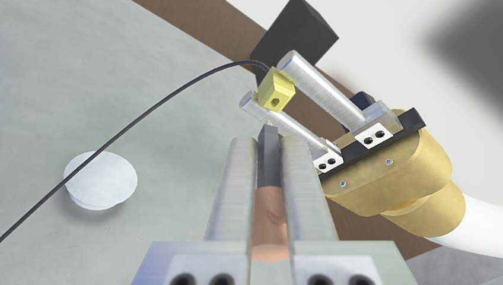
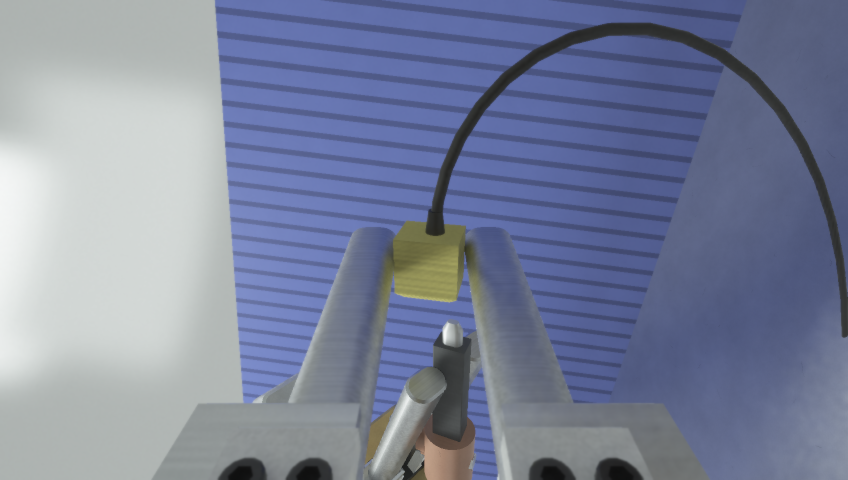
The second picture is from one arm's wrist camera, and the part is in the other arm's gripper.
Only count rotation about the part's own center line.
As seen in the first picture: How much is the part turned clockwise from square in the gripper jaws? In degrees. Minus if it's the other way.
21
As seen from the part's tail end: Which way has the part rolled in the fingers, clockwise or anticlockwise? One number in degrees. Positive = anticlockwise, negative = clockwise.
-21
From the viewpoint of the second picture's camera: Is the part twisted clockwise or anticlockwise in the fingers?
Anticlockwise
